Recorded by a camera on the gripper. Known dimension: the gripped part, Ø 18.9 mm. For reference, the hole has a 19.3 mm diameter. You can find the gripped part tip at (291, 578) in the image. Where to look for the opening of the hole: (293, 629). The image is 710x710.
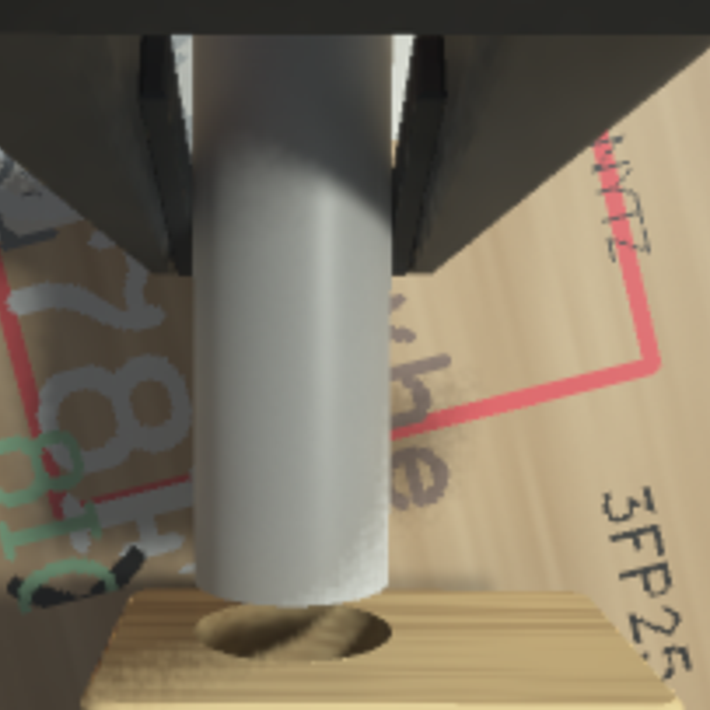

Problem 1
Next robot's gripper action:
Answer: It's lined up and straight, so guide it straight in.
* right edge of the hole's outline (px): (391, 629)
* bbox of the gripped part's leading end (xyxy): [194, 554, 388, 606]
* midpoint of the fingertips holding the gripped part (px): (292, 251)
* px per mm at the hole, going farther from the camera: 3.2
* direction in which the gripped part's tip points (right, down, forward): [0.00, 1.00, 0.08]
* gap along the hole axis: 5.1 mm
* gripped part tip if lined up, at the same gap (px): (293, 578)
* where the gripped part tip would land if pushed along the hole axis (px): (291, 628)
